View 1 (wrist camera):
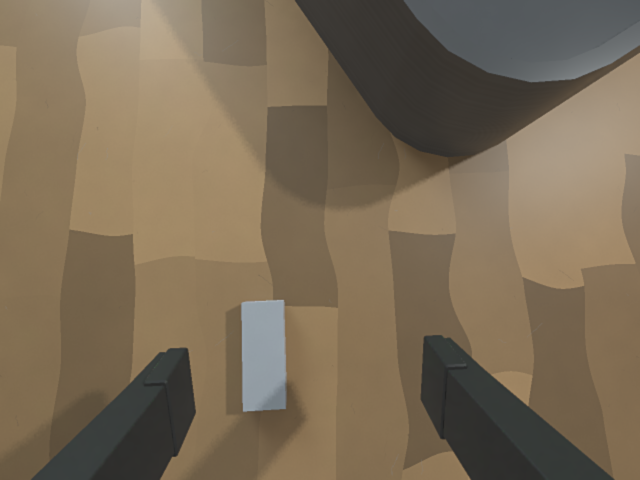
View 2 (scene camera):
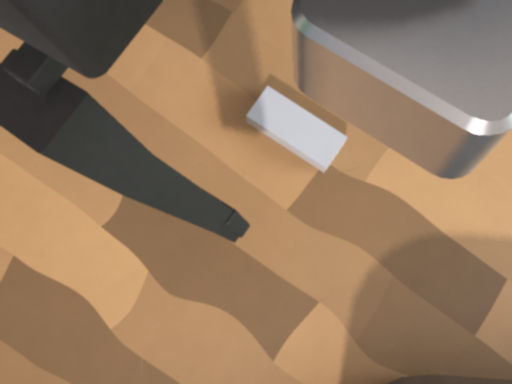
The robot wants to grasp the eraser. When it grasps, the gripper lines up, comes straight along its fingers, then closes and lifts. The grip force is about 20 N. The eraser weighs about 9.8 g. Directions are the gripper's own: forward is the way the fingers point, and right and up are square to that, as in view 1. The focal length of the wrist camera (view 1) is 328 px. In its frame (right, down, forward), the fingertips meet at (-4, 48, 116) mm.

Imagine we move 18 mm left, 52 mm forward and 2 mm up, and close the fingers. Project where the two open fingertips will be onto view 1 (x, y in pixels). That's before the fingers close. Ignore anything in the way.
(188, 313) and (350, 306)

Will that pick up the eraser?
Yes
